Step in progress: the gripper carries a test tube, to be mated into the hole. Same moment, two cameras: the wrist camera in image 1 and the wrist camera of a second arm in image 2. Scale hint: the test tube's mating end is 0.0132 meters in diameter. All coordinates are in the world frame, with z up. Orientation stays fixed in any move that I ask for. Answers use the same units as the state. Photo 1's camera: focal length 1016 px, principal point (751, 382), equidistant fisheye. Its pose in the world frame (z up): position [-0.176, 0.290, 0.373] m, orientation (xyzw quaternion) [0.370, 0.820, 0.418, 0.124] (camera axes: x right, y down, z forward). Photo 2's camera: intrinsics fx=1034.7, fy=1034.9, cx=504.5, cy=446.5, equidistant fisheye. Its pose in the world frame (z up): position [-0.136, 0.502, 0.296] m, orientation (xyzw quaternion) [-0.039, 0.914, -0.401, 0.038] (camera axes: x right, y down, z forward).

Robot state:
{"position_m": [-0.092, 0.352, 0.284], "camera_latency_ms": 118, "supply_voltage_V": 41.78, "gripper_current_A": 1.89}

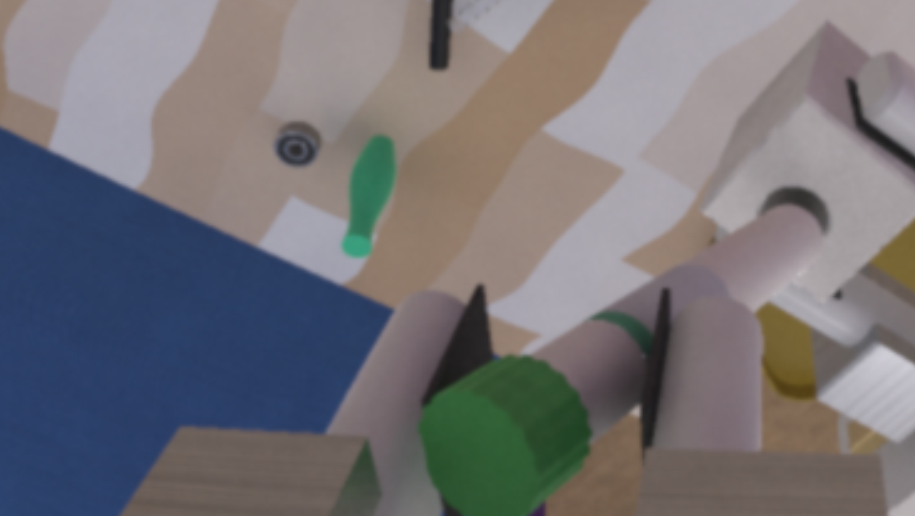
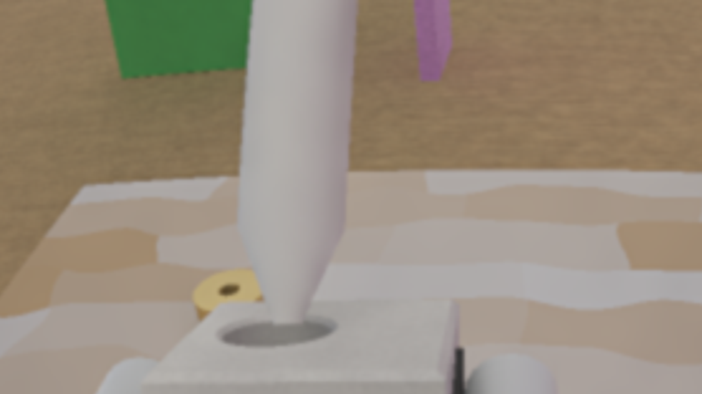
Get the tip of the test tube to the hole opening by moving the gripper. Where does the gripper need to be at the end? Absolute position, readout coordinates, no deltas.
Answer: [-0.090, 0.350, 0.282]
